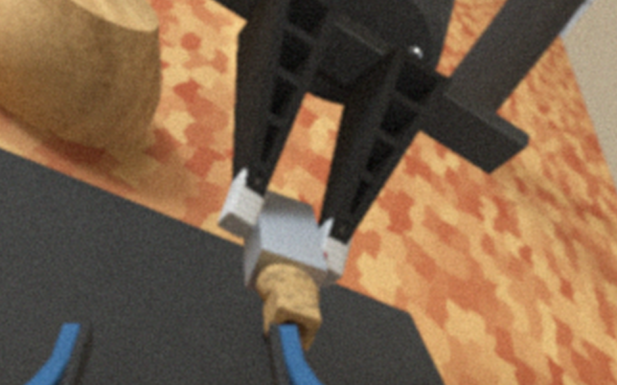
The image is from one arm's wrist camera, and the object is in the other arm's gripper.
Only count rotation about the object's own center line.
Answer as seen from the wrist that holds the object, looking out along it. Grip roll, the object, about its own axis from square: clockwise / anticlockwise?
clockwise
